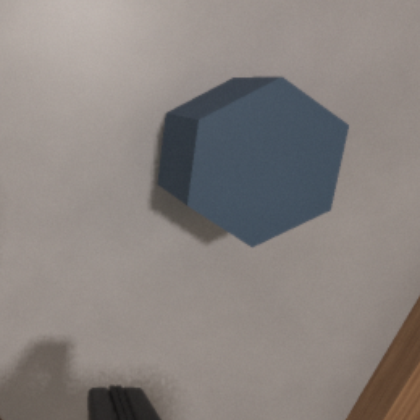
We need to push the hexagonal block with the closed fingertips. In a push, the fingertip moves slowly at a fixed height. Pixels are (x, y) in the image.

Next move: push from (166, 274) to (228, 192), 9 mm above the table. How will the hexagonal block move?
It slides, and turns counterclockwise by about 20° (seen from above).
